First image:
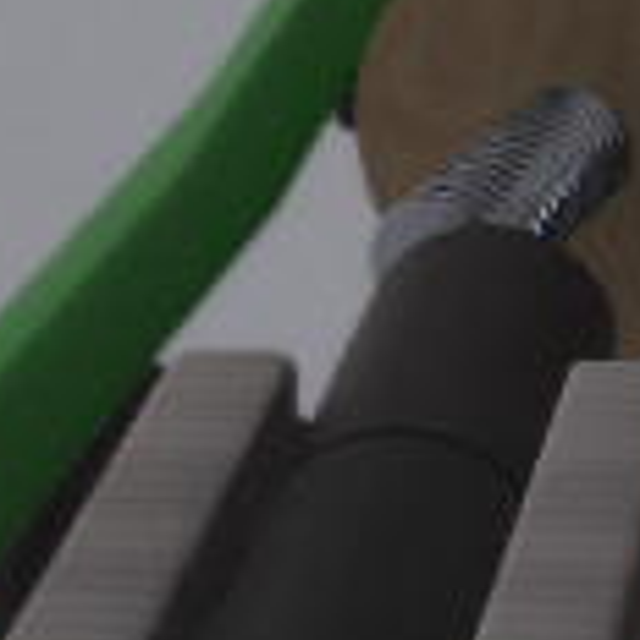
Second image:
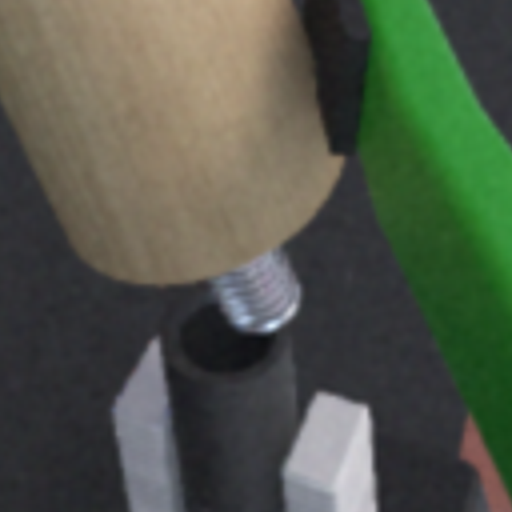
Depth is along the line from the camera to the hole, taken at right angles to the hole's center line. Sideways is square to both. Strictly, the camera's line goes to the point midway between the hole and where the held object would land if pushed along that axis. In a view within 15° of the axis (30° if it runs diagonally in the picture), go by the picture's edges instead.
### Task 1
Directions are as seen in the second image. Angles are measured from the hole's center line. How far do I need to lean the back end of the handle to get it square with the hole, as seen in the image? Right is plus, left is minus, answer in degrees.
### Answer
14°
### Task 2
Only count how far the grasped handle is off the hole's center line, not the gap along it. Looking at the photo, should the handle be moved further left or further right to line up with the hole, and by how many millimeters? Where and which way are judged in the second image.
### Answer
Further left, 4.2 mm
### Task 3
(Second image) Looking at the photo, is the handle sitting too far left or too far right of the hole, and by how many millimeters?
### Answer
Too far right, 4.2 mm
